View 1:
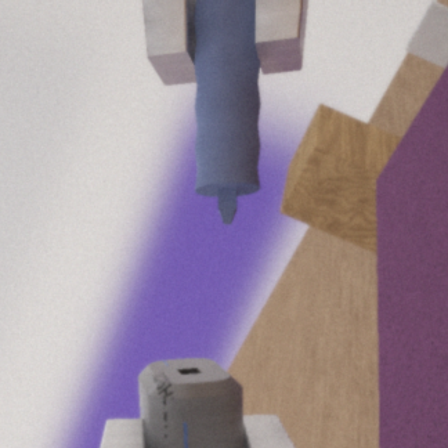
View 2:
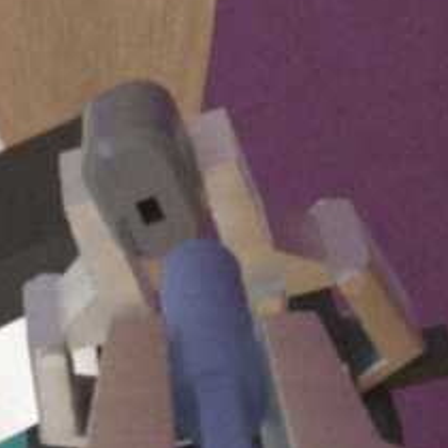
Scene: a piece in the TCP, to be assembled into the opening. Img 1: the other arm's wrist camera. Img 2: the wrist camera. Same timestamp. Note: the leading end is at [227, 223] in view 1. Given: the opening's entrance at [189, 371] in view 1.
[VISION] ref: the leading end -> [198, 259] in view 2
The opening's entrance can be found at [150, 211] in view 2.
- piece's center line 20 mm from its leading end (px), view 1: [227, 93]
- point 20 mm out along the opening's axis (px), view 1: [184, 244]
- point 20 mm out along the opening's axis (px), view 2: [154, 291]
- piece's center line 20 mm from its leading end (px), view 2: [209, 338]
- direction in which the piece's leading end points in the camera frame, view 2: [-0.02, -0.49, 0.87]
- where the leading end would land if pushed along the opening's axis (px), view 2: [188, 169]
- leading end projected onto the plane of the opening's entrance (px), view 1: [230, 362]

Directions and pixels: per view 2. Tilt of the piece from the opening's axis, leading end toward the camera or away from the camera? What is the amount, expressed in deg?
away, 9 degrees

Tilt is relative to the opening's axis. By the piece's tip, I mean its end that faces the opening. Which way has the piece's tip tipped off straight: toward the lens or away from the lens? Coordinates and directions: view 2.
Away from the lens, by 9°.

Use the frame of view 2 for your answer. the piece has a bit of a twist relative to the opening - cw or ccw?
cw

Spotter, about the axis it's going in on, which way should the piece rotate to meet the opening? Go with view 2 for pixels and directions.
Counterclockwise

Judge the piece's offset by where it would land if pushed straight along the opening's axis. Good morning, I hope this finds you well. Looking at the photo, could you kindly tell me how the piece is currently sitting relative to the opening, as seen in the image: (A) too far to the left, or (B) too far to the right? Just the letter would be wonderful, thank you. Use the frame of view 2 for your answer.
B

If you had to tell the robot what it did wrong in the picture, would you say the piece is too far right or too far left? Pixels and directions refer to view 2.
I'd say it's too far right.

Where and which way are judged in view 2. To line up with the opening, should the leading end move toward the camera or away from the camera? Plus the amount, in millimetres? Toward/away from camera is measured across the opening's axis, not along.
away, 7 mm

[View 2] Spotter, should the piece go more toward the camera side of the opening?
No

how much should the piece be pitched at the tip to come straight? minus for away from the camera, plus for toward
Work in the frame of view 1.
-9°

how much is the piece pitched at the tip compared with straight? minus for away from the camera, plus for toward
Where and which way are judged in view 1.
+9°
